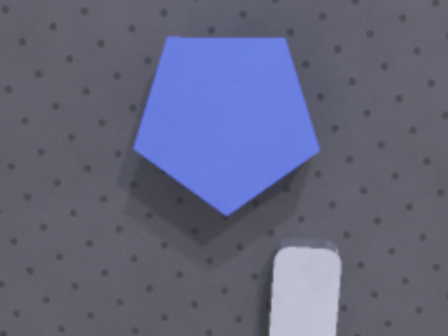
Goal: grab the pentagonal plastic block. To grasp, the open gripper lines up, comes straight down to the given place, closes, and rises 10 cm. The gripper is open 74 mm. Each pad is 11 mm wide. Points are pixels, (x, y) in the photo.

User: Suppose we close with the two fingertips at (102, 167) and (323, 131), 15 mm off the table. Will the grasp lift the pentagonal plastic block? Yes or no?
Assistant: Yes
